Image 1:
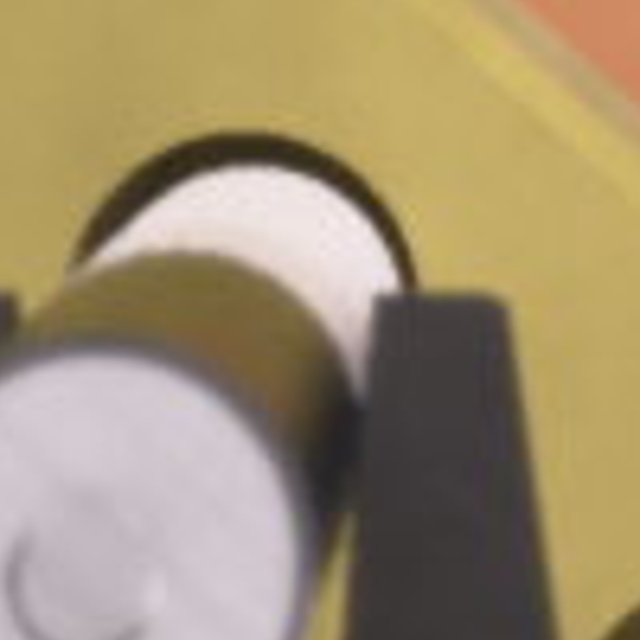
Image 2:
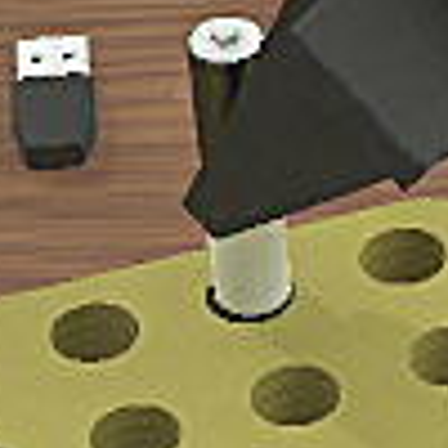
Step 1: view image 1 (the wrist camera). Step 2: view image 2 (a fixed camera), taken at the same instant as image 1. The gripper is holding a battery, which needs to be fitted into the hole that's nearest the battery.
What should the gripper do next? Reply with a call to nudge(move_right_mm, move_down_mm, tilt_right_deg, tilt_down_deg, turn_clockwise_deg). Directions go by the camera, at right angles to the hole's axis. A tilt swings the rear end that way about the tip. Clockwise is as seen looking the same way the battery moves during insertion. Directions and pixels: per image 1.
nudge(-0.3, -0.3, 0, 0, 0)
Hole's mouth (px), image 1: (241, 317)
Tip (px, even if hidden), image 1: (251, 325)
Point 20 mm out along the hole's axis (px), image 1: (182, 404)
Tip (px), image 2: (252, 292)
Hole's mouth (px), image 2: (250, 294)
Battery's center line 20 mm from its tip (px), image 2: (240, 180)
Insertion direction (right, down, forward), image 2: [0.03, 0.72, 0.69]
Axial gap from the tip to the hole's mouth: 0 mm
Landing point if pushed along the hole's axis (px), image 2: (252, 293)
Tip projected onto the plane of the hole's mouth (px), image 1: (251, 325)
